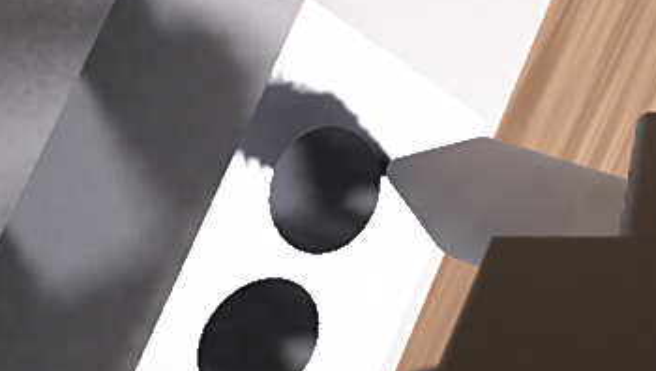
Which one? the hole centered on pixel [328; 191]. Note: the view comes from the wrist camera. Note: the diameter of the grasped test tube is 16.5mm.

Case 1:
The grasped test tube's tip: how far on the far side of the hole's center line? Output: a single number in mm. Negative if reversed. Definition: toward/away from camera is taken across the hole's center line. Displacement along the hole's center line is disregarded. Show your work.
Leading end at (398, 171), hole at (328, 191)
Gap along the axis ≈ 1.3 mm
Pushed straight in, it lands at (391, 169)
Its miss has a component of 53.1 px away from the camera
Scale that way ≈ 5.94 px/mm
Offset = 53.1 / 5.94 = 8.9 mm
Final answer: +8.9
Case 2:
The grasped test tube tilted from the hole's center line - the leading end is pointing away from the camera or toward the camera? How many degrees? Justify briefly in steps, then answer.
Leading end at (398, 171)
30 mm back along its center line: (562, 229)
If it were straight, that would be at (567, 223)
The difference has a component of 2.7 px toward the camera
At about 4.79 px/mm, that's 2.7 / 4.79 = 0.6 mm
Its rear end leans asin(0.6 / 30) = 1° that way, so its leading end points away from the camera
Final answer: away, 1 degree
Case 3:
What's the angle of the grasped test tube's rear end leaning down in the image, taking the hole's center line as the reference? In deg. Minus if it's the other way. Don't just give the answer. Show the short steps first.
Leading end at (398, 171)
30 mm back along its center line: (562, 229)
If it were straight, that would be at (567, 223)
The difference has a component of 7.4 px down in the image
At about 8.09 px/mm, that's 7.4 / 8.09 = 0.9 mm
Its rear end leans asin(0.9 / 30) = 2° that way, so its leading end points up in the image
Final answer: +2
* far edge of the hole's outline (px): (377, 206)
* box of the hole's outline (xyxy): [268, 126, 380, 254]
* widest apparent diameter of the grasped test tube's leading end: 29 px
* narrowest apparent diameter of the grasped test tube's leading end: 23 px
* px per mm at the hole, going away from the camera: 6.4
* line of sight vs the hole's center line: 40 degrees
